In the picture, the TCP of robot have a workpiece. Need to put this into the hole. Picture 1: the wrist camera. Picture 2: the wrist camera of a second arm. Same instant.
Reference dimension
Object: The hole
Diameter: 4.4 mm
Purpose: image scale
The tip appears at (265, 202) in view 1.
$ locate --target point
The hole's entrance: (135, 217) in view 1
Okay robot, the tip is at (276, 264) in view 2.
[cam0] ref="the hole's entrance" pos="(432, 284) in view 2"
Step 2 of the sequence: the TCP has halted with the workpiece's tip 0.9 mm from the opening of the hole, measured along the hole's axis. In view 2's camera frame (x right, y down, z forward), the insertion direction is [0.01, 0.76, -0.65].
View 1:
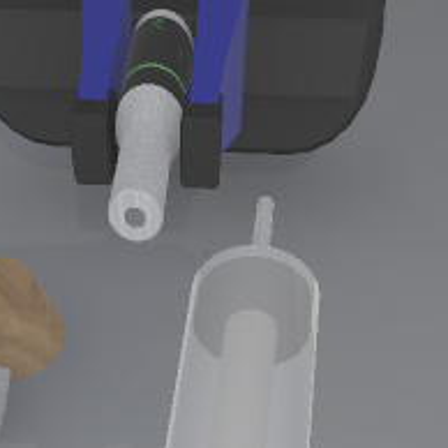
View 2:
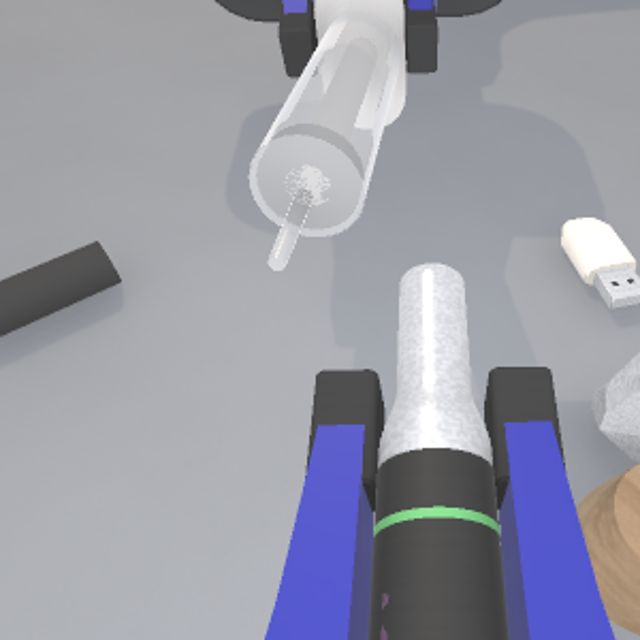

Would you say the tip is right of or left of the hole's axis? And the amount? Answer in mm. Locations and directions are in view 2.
left, 26.7 mm
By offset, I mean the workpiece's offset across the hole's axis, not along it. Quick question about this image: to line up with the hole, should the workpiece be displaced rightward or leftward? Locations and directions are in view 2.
It should be displaced rightward.
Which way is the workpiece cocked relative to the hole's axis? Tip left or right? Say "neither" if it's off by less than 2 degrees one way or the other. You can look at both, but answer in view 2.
left
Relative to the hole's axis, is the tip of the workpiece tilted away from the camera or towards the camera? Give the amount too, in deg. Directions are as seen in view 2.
towards, 6 degrees
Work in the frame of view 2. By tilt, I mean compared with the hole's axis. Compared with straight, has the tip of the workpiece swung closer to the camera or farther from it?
closer
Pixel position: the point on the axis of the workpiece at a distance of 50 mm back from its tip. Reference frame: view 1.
(241, 415)
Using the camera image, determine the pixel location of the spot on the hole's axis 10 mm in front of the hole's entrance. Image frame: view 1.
(129, 249)
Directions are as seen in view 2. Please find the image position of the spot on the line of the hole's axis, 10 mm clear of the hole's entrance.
(431, 245)
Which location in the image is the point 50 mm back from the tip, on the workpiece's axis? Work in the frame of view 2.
(330, 131)
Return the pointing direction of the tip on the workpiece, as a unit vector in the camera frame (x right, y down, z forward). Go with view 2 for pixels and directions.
[-0.06, 0.68, -0.73]
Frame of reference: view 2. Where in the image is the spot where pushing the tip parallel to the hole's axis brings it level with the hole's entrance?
(275, 268)
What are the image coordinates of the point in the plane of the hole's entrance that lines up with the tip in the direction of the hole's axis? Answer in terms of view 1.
(265, 199)
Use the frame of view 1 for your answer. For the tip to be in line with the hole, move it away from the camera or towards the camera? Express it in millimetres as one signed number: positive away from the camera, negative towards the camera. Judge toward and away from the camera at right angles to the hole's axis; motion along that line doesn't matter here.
6.7
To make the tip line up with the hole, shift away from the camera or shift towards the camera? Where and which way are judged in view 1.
away
